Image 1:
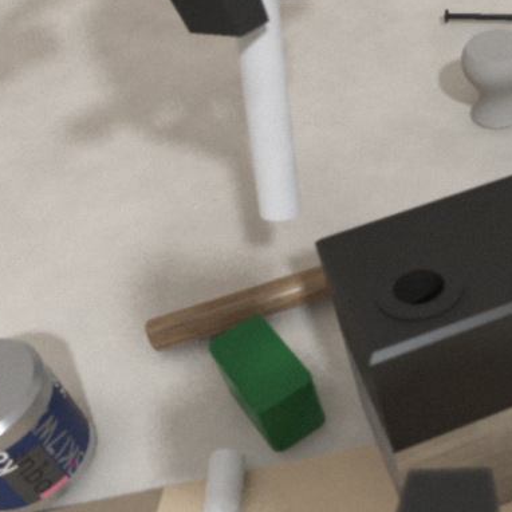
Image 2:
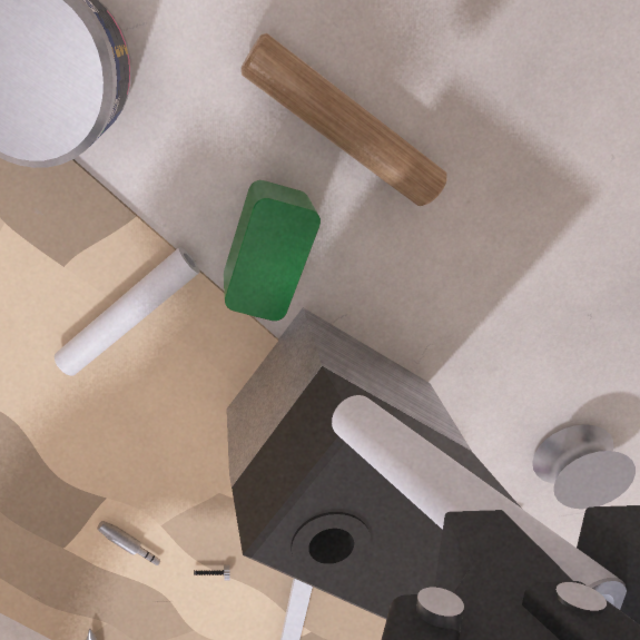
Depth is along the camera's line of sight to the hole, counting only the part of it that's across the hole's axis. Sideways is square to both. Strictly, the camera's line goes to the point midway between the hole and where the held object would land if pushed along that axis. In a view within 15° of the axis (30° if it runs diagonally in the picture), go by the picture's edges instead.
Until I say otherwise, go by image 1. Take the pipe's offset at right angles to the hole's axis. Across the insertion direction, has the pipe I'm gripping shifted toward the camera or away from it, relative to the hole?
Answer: It has shifted away from the camera.

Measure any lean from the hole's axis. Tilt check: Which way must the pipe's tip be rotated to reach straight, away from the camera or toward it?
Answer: The tip must be rotated 11° away from the camera.

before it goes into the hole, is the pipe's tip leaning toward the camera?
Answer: yes

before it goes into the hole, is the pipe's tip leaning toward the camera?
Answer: yes

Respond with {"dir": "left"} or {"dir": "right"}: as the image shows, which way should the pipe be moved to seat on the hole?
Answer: {"dir": "right"}

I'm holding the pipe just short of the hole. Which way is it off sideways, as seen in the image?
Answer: Left.

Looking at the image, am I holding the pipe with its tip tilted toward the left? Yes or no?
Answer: Yes

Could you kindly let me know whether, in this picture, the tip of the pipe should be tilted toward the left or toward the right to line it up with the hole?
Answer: The tip should be tilted toward the right.

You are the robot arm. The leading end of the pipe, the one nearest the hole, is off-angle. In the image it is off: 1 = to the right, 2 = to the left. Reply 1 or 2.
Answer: 2
